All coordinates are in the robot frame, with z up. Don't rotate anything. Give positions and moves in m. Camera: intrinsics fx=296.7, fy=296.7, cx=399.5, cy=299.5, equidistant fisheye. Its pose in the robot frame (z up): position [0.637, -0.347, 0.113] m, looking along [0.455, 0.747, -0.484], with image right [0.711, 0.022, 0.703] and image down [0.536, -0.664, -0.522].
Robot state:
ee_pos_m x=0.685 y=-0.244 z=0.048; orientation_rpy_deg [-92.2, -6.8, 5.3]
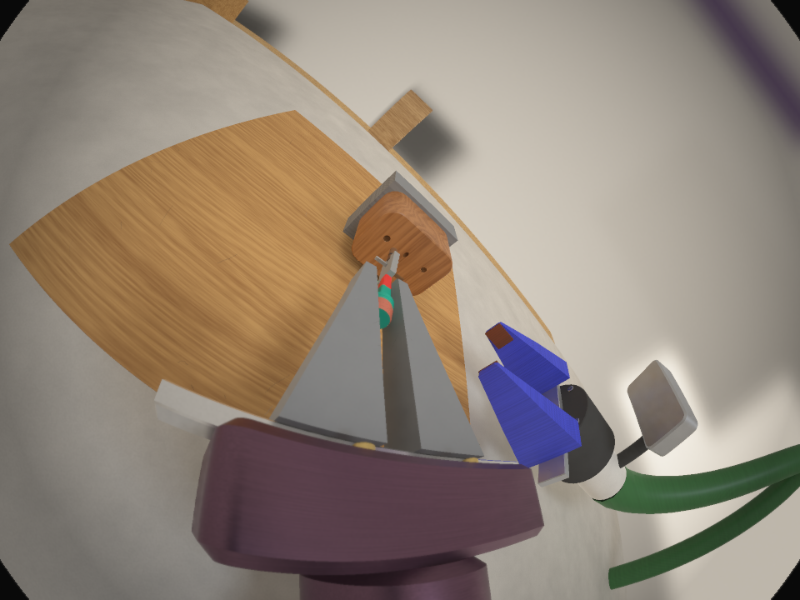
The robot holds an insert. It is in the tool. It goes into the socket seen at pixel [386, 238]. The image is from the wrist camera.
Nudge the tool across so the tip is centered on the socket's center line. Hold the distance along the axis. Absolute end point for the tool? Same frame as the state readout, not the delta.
x=0.686 y=-0.244 z=0.039

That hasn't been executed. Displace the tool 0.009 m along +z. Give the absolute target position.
x=0.685 y=-0.244 z=0.057
